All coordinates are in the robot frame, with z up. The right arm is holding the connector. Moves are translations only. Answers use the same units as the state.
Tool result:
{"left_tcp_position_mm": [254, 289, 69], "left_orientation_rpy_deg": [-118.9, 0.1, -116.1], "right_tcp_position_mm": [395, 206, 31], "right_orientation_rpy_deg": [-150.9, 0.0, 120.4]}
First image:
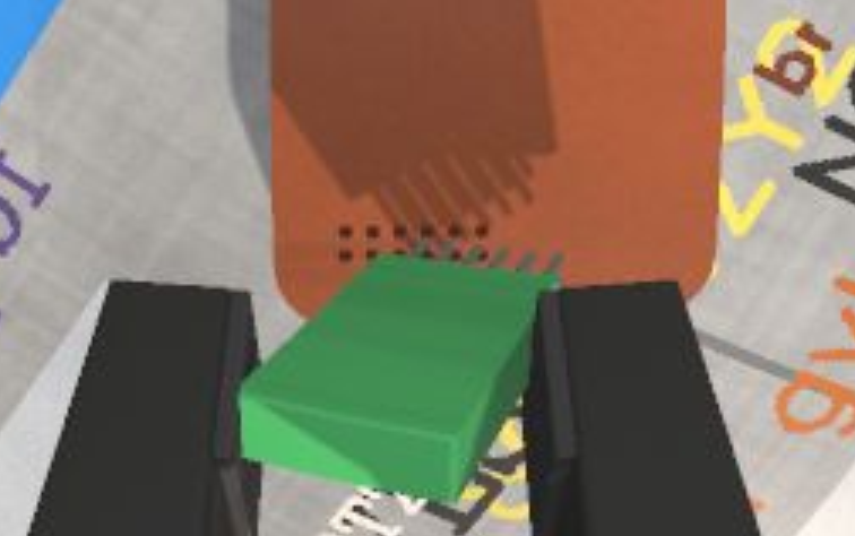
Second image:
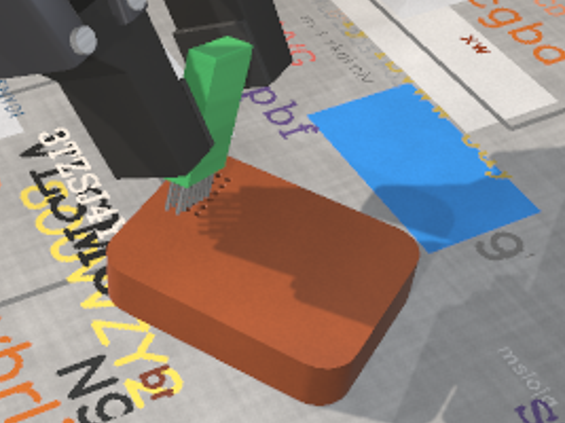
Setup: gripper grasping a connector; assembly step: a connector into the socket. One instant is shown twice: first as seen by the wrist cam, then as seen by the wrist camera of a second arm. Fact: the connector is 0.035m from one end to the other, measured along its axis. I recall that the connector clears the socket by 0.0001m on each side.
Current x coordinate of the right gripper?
395 mm
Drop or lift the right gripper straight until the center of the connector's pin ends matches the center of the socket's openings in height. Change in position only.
[0, 0, -3]
